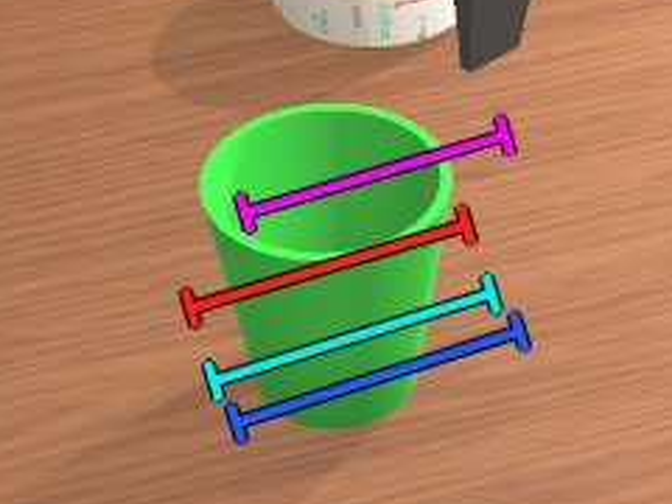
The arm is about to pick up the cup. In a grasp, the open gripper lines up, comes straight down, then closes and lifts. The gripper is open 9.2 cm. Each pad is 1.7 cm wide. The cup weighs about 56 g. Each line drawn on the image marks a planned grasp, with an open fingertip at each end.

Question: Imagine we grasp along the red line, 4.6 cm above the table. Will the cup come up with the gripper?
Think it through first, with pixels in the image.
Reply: Open fingertips: (190, 308) and (466, 225)
Way in: clear.
The fingers overlap it by 3.4 cm from their tips.
Width at the pads: 7.2 cm
Once gripped, the pads press on it about 10° from head-on.
Weight: about 56 g
Center of mass: (331, 284), 0.2 cm horizontally from the middle of where it's gripped
The pads can hold that.
Answer: Yes.
